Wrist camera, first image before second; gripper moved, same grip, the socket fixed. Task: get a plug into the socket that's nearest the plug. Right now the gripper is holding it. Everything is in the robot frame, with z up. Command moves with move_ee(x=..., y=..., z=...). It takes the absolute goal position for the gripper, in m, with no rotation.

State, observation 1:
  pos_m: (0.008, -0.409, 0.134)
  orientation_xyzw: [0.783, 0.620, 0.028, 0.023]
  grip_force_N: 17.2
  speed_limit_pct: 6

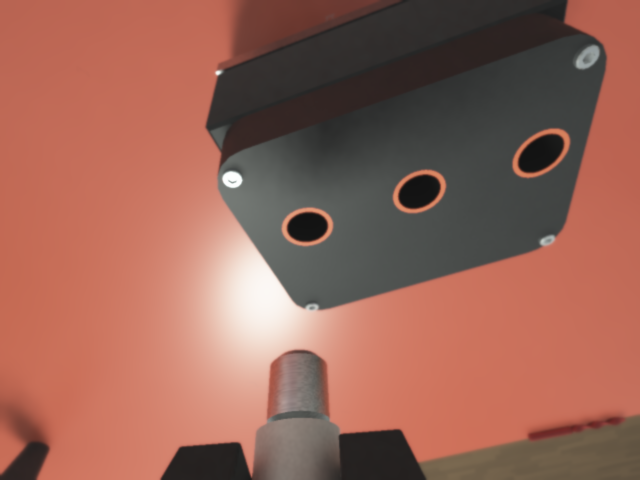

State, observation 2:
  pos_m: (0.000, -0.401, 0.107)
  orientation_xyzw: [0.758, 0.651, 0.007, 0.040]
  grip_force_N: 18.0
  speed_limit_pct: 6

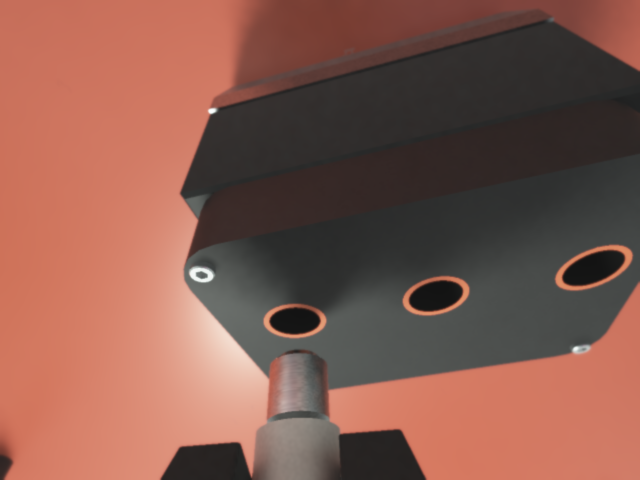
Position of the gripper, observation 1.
(0.008, -0.409, 0.134)
